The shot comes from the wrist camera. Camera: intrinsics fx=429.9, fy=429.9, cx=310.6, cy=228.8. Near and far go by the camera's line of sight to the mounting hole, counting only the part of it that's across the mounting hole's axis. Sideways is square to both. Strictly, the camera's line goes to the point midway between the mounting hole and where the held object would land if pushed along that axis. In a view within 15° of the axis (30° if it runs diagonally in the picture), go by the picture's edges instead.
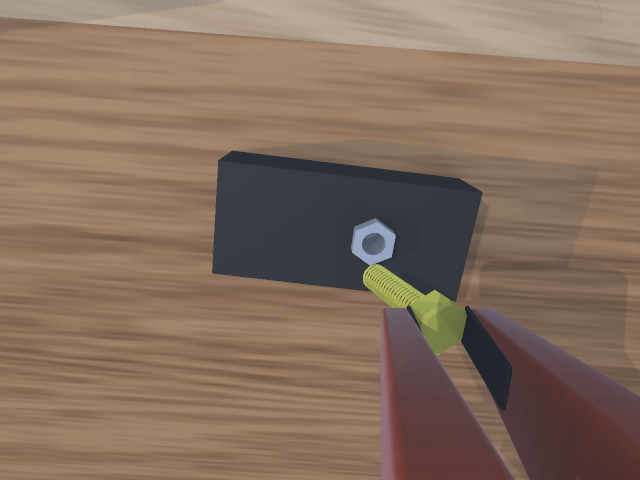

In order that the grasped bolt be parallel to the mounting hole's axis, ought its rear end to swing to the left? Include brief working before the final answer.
Leading end at (374, 276)
30 mm back along its center line: (435, 322)
If it were straight, that would be at (390, 328)
The difference has a component of 45.1 px to the right
At about 4.32 px/mm, that's 45.1 / 4.32 = 10.4 mm
Its rear end leans asin(10.4 / 30) = 20° that way, so its leading end points to the left
Answer: yes

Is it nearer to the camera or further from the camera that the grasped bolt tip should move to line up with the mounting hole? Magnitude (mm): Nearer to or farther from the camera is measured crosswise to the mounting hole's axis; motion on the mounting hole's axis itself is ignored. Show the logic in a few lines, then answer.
Leading end at (374, 276), mounting hole at (373, 244)
Gap along the axis ≈ 29.4 mm
Pushed straight in, it lands at (363, 243)
Its miss has a component of 4.0 px nearer to the camera
Scale that way ≈ 2.58 px/mm
Offset = 4.0 / 2.58 = 1.6 mm
Answer: 1.6 mm further

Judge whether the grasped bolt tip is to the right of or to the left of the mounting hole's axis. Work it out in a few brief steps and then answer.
Leading end at (374, 276), mounting hole at (373, 244)
Gap along the axis ≈ 29.4 mm
Pushed straight in, it lands at (363, 243)
Its miss has a component of 9.3 px to the left
Scale that way ≈ 2.77 px/mm
Offset = 9.3 / 2.77 = 3.4 mm
Answer: left
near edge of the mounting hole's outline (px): (370, 233)
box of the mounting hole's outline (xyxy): [361, 232, 385, 255]
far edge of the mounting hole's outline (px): (377, 254)
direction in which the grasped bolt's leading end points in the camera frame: [-0.36, -0.27, 0.90]
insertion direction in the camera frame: [0.01, -0.30, 0.95]
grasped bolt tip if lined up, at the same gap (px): (386, 276)
